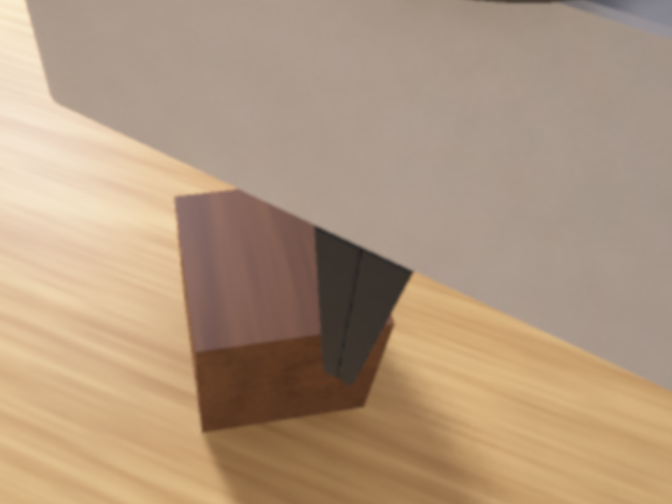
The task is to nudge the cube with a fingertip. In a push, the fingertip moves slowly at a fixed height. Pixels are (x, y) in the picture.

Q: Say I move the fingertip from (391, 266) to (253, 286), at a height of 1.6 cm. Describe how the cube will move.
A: It slides, and turns counterclockwise by about 40° (seen from above).
